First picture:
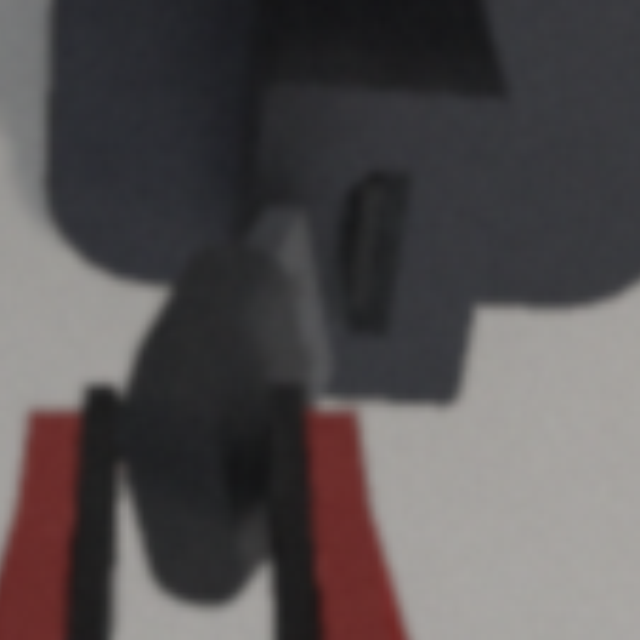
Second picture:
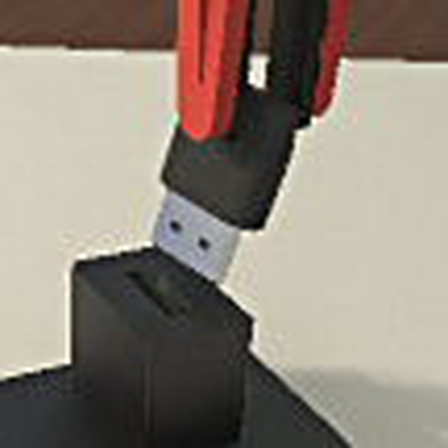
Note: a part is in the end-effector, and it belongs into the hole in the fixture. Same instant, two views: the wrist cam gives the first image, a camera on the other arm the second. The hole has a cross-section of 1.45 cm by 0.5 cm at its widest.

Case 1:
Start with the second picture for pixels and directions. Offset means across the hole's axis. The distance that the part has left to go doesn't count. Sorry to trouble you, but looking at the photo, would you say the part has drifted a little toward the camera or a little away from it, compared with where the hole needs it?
away
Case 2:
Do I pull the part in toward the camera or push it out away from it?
Pull it in toward the camera, 4.3 mm.
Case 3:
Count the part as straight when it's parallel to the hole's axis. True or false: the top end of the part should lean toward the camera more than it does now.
True
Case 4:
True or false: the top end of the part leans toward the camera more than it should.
False
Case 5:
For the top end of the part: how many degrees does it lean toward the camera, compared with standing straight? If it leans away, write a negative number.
-10°
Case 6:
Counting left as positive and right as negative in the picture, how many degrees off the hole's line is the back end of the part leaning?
-15°
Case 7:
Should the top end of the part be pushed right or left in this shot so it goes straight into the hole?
Left.
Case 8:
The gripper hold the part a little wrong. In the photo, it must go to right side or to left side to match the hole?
Left side
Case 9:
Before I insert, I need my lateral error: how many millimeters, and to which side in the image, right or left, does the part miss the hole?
4.1 mm, right
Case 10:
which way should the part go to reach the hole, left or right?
left
